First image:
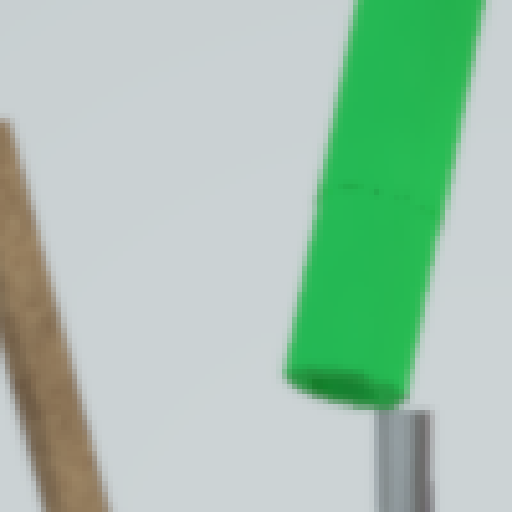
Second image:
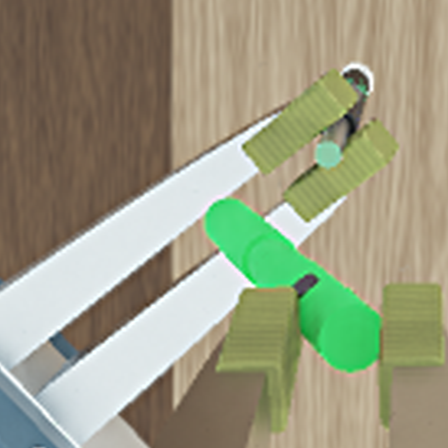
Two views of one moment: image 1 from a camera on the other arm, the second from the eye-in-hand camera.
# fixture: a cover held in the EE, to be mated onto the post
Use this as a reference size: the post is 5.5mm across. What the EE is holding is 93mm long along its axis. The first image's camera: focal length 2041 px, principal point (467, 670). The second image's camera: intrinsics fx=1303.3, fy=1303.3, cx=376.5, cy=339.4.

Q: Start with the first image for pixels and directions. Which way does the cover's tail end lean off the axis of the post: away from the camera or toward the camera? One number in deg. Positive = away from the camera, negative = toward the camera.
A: 16
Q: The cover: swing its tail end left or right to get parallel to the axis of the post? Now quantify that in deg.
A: Left, 12°
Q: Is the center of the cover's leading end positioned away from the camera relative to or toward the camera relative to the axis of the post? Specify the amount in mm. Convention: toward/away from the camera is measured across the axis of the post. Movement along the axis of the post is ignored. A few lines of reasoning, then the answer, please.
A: Leading end at (344, 390), post at (403, 410)
Gap along the axis ≈ 1.8 mm
Pushed straight on, it lands at (344, 412)
Its miss has a component of 1.8 px toward the camera
Scale that way ≈ 0.07 px/mm
Offset = 1.8 / 0.07 = 25.7 mm
Answer: Toward, 25.7 mm
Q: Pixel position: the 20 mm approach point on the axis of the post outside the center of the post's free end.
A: (399, 186)
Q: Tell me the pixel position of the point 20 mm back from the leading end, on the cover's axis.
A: (390, 154)
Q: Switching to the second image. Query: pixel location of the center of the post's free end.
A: (328, 154)
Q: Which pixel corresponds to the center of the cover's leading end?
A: (227, 221)
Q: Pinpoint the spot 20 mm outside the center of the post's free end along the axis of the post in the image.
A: (320, 174)
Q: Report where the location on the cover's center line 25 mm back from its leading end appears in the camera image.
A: (252, 245)
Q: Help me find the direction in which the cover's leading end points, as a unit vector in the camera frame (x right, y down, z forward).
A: [-0.30, -0.26, 0.92]
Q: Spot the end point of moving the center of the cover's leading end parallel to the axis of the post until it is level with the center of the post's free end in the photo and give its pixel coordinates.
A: (228, 219)
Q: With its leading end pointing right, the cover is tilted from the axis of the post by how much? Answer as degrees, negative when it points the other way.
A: -19
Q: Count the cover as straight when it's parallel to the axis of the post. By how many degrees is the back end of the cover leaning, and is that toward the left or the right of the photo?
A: 19°, toward the right.
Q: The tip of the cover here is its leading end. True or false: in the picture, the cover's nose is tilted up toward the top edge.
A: False
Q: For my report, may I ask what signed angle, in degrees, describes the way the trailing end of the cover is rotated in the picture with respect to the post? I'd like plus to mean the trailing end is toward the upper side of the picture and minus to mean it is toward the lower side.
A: +3°
